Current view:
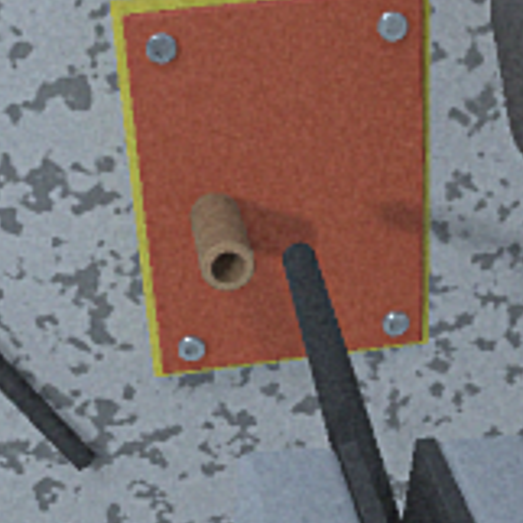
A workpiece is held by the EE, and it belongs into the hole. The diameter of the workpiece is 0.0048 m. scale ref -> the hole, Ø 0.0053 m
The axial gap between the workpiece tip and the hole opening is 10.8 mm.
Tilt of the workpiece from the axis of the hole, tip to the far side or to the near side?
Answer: far side

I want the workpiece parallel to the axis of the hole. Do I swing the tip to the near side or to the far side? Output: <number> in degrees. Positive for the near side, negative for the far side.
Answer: 2

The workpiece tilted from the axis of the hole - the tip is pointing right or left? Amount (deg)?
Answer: right, 2°

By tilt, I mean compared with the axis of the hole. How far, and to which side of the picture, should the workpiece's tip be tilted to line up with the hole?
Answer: 2° to the left

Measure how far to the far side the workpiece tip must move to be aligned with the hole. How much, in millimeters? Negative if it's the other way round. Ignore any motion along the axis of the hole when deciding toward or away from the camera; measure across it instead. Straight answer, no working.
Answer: 3.8

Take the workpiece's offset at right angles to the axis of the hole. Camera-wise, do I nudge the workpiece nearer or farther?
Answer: farther

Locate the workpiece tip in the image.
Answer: (299, 258)

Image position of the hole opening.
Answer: (228, 267)

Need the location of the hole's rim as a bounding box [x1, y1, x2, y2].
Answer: [210, 251, 245, 283]

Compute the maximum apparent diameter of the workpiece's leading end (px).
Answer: 34 px

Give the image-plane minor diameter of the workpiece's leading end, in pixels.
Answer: 31 px

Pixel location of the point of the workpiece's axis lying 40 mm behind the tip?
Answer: (345, 416)

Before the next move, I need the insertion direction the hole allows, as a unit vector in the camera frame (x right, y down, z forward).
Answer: [-0.08, -0.45, 0.89]

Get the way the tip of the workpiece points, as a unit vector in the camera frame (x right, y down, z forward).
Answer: [-0.03, -0.42, 0.91]

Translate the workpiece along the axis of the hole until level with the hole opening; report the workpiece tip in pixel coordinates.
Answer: (286, 225)
